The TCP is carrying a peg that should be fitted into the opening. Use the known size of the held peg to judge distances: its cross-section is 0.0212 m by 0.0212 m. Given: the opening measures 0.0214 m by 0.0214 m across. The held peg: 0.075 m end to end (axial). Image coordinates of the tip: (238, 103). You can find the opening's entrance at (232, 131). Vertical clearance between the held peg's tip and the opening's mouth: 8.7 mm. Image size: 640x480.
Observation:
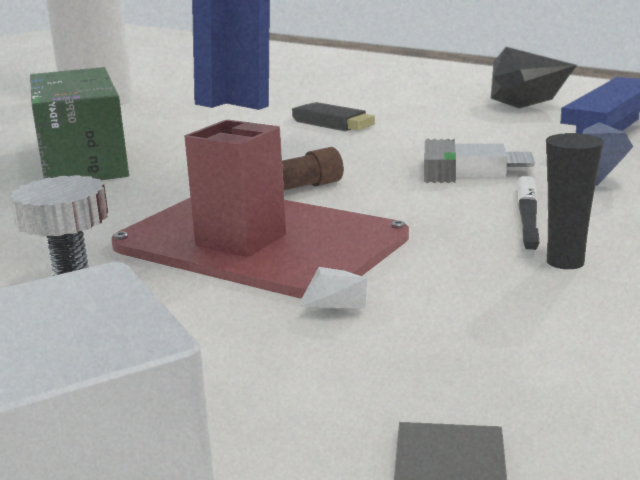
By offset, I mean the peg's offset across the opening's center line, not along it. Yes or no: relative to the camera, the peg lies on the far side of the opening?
Yes

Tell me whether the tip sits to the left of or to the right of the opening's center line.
right

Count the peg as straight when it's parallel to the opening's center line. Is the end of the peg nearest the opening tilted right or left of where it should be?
left

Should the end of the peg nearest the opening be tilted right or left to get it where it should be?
right
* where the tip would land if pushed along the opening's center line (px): (240, 128)
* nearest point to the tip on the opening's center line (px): (230, 106)
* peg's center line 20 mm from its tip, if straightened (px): (234, 44)
